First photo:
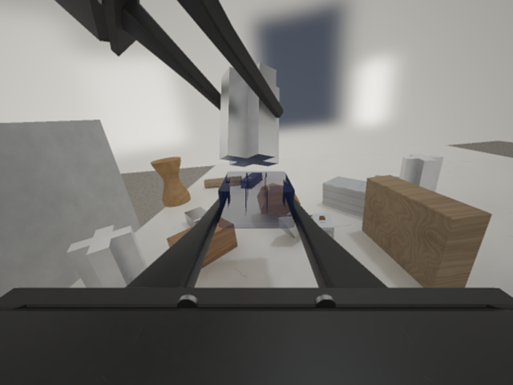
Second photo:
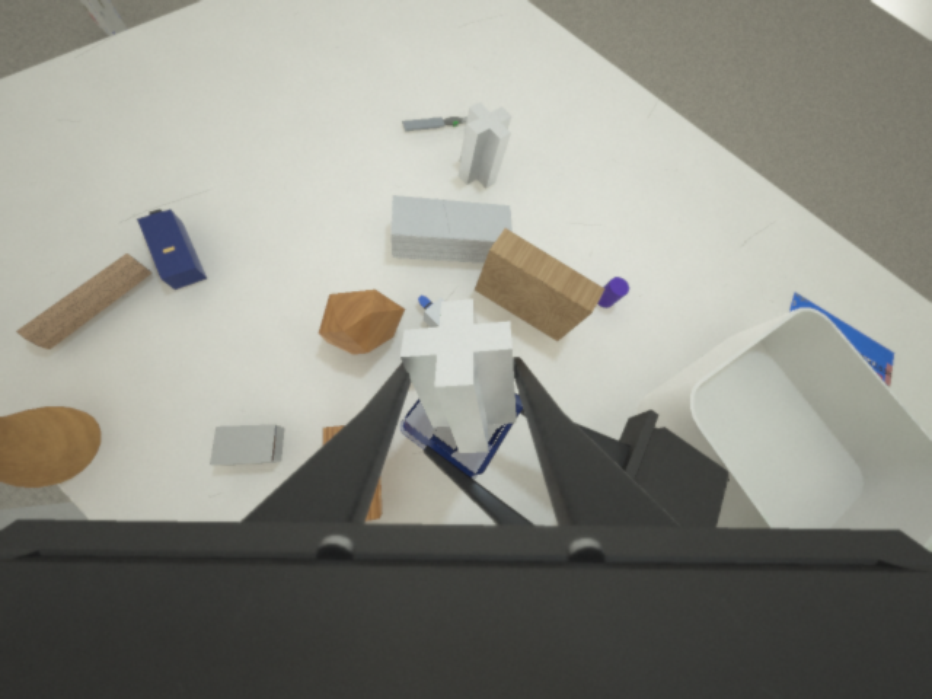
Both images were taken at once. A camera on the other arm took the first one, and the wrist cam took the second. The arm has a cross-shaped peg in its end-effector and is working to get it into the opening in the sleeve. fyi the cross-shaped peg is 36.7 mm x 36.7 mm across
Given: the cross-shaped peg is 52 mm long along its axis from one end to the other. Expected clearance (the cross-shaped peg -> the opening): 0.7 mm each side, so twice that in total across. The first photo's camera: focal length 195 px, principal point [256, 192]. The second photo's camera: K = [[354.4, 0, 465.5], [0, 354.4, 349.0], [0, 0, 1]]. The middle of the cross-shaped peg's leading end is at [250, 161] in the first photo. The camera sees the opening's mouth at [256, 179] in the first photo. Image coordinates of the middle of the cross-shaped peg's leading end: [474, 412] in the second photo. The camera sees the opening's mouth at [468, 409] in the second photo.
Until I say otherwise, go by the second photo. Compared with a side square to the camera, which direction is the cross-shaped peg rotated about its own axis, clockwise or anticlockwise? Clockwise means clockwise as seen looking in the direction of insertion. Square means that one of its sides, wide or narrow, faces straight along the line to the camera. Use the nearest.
Clockwise
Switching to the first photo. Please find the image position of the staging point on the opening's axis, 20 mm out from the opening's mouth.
[256, 149]
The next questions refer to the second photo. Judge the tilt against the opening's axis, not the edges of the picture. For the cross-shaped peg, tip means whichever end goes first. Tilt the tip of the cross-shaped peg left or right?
Left
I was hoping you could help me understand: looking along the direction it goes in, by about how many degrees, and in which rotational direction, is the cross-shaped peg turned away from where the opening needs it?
32.7° counterclockwise
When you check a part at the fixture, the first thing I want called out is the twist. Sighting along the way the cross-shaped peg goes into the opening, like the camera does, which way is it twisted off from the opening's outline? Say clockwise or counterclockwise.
counterclockwise
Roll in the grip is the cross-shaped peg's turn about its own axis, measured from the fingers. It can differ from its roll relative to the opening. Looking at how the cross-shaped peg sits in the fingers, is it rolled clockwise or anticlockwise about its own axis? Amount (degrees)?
Clockwise, 0.2 degrees
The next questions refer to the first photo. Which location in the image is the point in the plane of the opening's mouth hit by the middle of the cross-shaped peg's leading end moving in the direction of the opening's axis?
[250, 180]
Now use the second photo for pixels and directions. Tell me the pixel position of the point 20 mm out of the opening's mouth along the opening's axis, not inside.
[478, 398]
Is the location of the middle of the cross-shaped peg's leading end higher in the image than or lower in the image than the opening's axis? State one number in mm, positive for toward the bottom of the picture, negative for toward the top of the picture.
4.7
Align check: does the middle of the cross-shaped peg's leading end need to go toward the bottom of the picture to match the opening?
No
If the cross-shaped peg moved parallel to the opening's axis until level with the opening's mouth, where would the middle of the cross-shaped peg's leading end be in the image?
[467, 419]
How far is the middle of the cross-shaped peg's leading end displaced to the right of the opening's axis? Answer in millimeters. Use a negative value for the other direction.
-0.2
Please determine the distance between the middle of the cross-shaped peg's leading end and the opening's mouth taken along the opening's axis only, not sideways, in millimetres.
12.8 mm
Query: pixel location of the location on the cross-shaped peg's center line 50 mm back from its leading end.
[456, 342]
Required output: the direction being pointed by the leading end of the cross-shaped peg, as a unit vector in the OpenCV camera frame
[0.14, 0.61, 0.78]
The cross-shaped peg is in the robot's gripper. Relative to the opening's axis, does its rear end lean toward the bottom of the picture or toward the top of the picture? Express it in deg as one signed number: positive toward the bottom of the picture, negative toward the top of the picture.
-14.3
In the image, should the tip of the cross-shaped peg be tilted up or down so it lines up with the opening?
up
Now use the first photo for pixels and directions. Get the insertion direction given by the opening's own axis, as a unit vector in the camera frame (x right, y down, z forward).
[0.00, 0.93, 0.36]
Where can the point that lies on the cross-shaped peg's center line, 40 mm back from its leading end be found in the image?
[251, 100]
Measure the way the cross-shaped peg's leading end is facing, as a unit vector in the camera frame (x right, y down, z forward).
[-0.01, 1.00, -0.07]
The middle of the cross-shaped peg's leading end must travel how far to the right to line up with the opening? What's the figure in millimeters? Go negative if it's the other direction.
4.0
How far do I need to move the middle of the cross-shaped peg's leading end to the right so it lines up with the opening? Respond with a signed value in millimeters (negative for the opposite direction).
4.0
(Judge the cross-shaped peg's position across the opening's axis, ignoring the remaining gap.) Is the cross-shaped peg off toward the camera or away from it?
toward
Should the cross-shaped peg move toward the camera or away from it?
away
